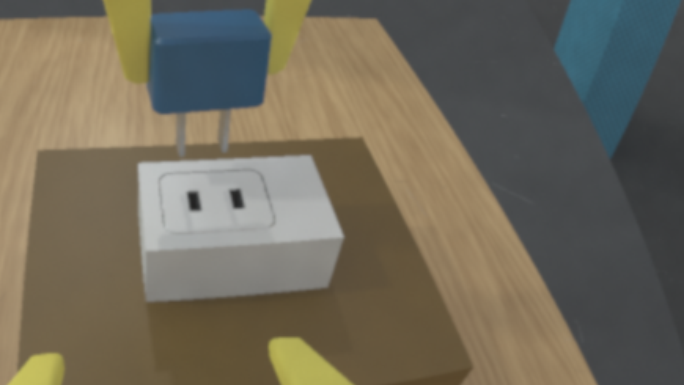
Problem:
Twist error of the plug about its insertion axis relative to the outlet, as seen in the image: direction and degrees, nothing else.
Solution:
counterclockwise 4.4°
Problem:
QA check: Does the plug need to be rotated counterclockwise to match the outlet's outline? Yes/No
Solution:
No
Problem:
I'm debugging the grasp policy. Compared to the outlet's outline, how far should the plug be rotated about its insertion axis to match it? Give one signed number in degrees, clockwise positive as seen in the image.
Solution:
4.4°
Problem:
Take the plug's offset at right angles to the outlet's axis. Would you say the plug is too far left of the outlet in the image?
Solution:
Yes
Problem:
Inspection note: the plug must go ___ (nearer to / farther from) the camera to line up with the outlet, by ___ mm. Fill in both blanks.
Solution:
Nearer to, 10.4 mm
